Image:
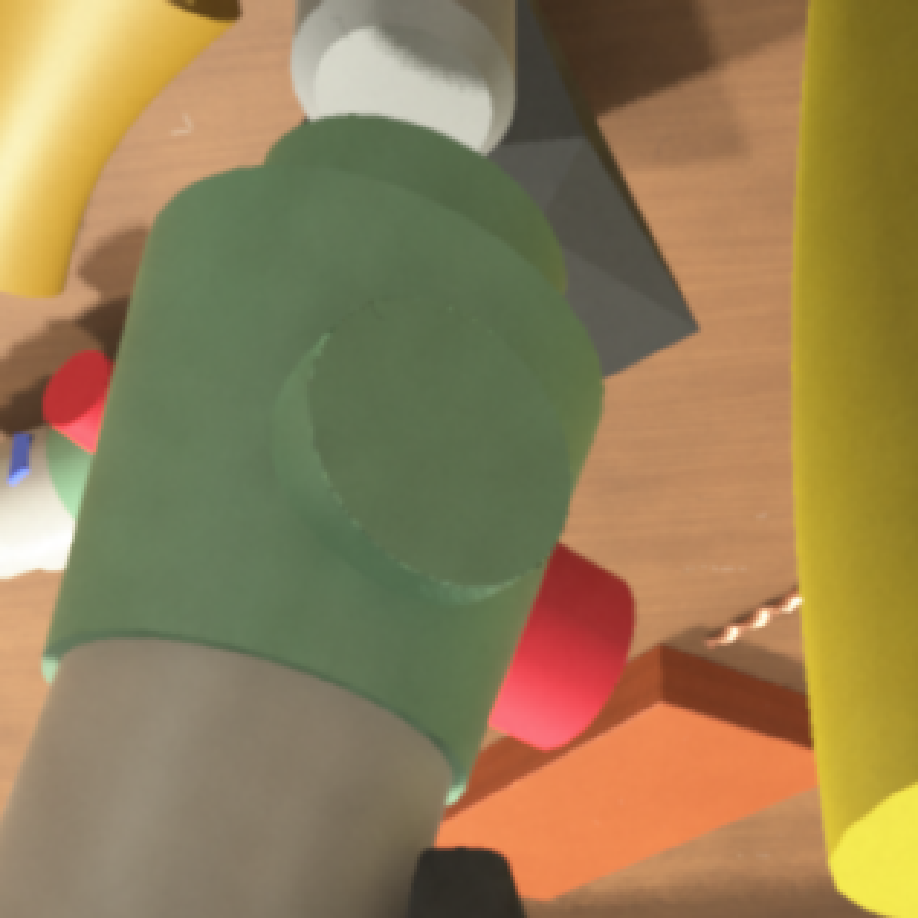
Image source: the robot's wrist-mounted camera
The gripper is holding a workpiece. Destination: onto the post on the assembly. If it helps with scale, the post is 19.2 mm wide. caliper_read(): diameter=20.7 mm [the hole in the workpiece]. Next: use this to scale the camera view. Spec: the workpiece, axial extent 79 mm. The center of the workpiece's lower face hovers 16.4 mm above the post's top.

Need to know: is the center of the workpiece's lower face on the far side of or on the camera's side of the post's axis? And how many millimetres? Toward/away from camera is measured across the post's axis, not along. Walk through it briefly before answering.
Leading end at (414, 244), post at (404, 104)
Gap along the axis ≈ 16.4 mm
Pushed straight on, it lands at (419, 94)
Its miss has a component of 12.0 px towards the camera
Scale that way ≈ 9.8 px/mm
Offset = 12.0 / 9.8 = 1.2 mm
=> camera's side, 1.2 mm
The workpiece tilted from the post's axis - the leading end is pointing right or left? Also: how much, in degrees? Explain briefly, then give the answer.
Leading end at (414, 244)
50 mm back along its center line: (240, 803)
If it were straight, that would be at (395, 813)
The difference has a component of 156.9 px left
At about 14.83 px/mm, that's 156.9 / 14.83 = 10.6 mm
Its back end leans asin(10.6 / 50) = 12° that way, so its leading end points right
=> right, 12 degrees
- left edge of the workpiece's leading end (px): (258, 196)
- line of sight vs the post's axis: 42 degrees
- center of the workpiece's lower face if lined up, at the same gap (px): (398, 253)
